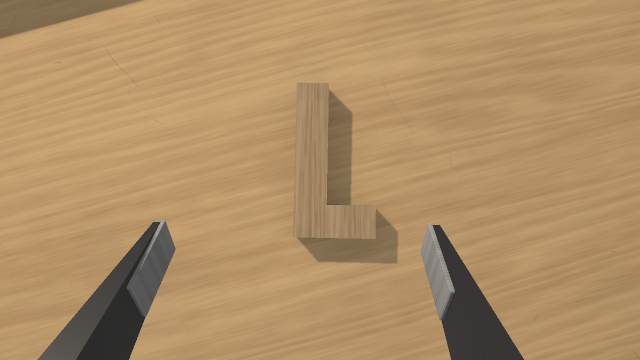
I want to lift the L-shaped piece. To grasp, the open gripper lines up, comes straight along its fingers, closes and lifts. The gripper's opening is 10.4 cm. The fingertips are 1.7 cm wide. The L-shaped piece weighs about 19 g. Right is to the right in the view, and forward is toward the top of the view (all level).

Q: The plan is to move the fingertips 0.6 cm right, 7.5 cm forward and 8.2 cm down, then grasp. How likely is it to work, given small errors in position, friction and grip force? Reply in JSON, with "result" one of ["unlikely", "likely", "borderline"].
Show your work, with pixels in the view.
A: Open fingertips: (235, 104) and (395, 105)
Their height above the table: 0.8 cm
Way in: clear.
The fingers overlap it by 1.2 cm from their tips.
Width at the pads: 2.0 cm
Once gripped, the pads press on it head-on.
Weight: about 19 g
Center of mass: (320, 174)
The pads can hold that.
Answer: {"result": "likely"}

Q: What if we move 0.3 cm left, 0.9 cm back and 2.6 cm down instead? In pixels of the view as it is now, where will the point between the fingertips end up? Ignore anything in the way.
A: (294, 247)

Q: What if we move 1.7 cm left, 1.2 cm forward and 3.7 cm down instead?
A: (269, 203)
